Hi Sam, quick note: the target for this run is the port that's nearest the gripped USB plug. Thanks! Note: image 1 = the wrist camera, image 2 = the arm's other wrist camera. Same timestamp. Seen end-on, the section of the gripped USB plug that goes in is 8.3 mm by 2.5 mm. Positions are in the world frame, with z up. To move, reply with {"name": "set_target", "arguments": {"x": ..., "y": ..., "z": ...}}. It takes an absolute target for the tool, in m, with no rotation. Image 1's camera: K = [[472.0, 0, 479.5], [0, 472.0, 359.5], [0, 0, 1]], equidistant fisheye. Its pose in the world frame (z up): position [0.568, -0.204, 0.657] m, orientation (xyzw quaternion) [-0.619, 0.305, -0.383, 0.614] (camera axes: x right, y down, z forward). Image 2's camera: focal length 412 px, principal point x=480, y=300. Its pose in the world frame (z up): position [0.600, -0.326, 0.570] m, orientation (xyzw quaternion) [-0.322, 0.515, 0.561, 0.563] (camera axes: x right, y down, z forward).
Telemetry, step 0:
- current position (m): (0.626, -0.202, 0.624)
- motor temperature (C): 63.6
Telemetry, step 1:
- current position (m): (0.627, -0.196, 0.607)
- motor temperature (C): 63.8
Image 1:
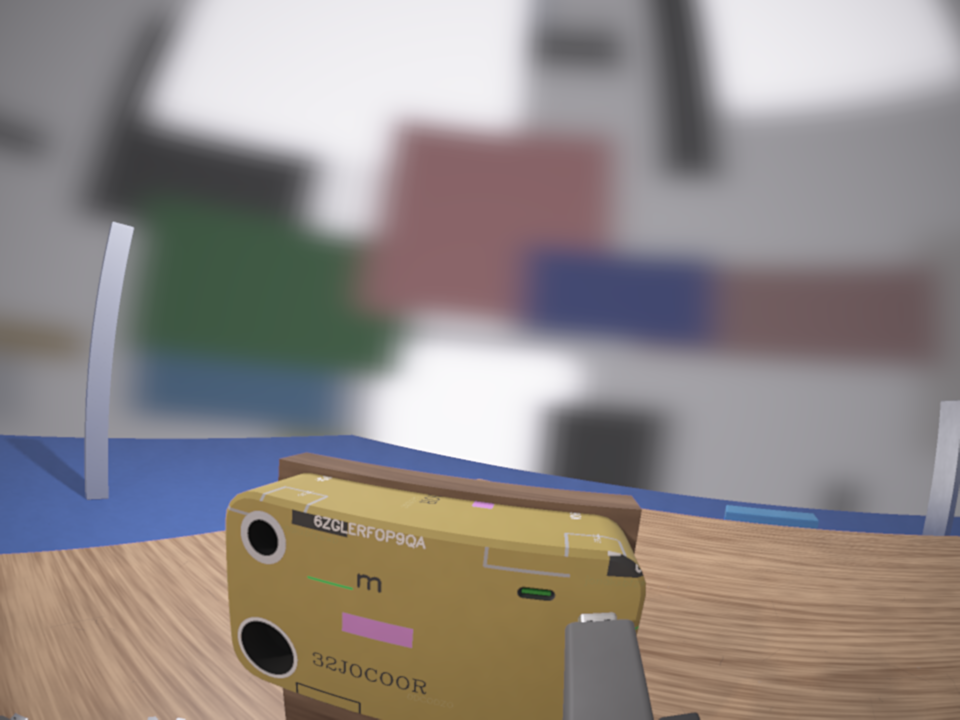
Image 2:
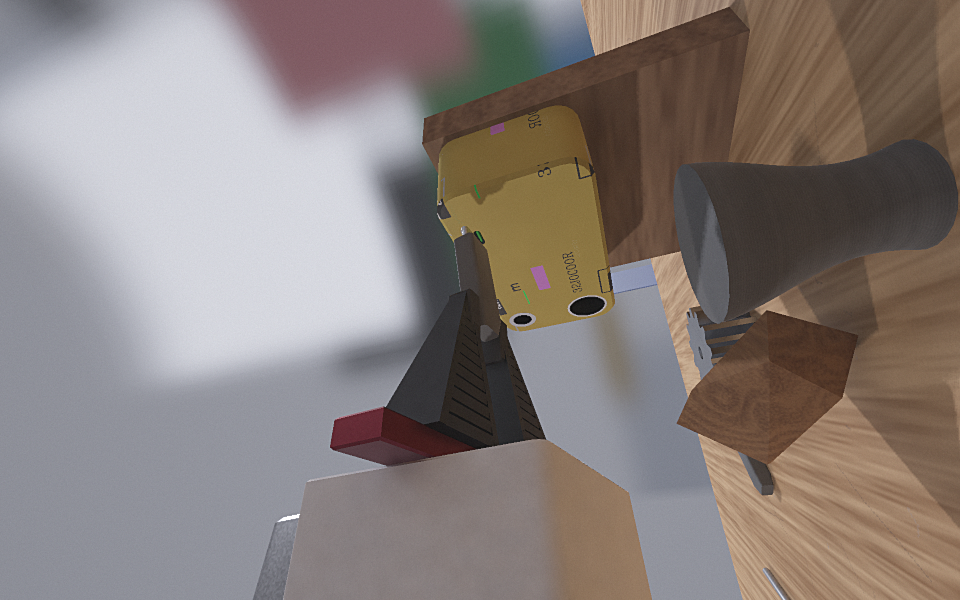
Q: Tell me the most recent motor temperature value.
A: 63.8 C
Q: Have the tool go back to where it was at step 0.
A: {"name": "set_target", "arguments": {"x": 0.626, "y": -0.202, "z": 0.624}}
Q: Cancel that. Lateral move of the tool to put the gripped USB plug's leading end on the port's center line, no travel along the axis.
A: {"name": "set_target", "arguments": {"x": 0.622, "y": -0.183, "z": 0.607}}
